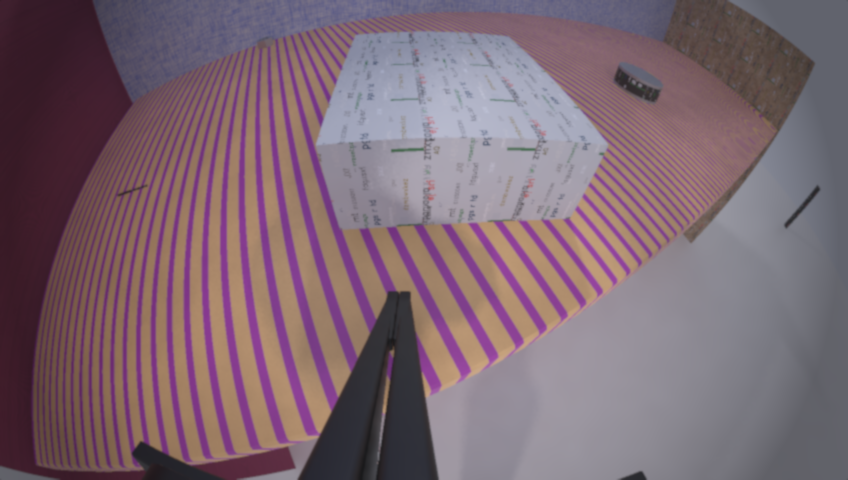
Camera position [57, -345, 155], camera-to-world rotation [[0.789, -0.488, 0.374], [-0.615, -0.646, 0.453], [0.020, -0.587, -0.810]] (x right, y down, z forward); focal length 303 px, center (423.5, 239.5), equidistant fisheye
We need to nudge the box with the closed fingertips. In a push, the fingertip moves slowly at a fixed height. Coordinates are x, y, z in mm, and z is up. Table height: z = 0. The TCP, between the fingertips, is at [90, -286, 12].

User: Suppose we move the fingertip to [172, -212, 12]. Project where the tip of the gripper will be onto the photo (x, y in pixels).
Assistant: [433, 160]

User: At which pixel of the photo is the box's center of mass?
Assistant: [446, 101]

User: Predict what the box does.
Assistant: It slides along with almost no turn.
